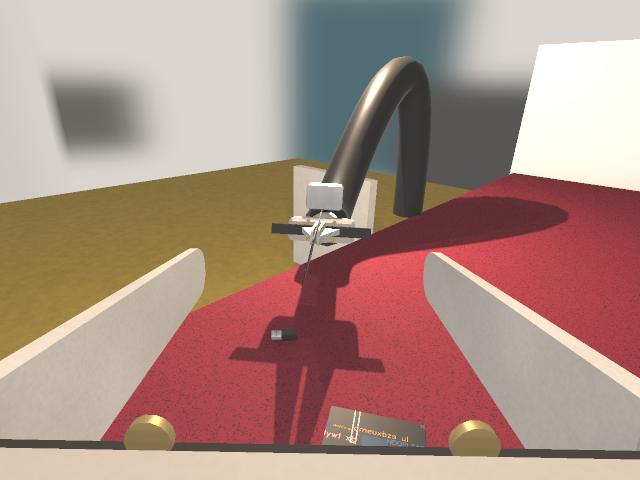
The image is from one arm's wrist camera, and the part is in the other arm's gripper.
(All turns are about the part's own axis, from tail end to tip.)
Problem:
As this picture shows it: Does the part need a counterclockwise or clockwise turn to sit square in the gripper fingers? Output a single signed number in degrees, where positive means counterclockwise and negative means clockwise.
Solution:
11
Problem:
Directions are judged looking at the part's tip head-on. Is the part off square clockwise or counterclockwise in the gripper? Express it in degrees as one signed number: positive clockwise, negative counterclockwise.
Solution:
11
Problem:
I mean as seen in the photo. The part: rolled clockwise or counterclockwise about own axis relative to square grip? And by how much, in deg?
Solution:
11° clockwise
